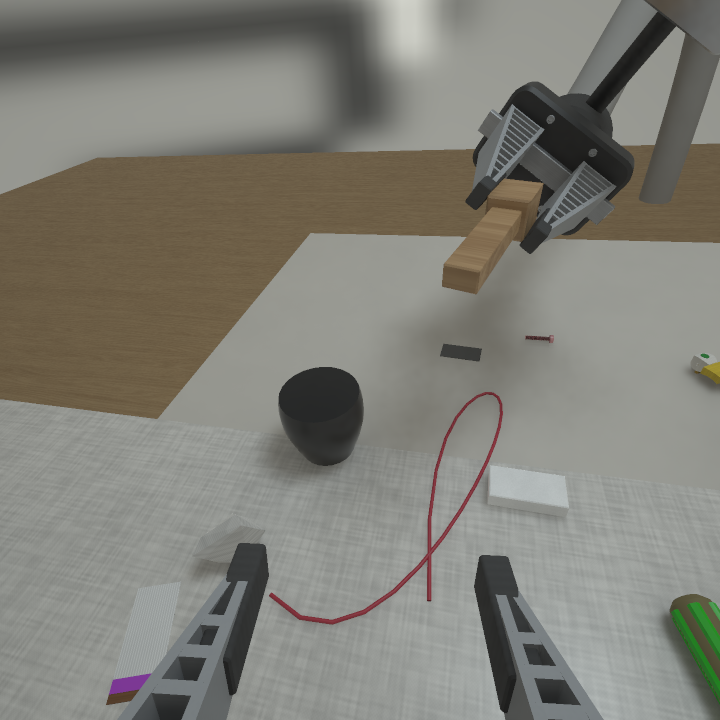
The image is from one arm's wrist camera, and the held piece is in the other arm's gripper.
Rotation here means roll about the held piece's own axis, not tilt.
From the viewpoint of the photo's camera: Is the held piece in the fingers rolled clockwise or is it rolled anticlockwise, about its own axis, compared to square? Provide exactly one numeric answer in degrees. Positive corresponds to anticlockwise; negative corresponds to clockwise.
30
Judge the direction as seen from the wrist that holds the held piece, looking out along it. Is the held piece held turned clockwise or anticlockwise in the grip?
clockwise
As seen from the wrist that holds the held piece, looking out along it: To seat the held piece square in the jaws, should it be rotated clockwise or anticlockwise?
anticlockwise
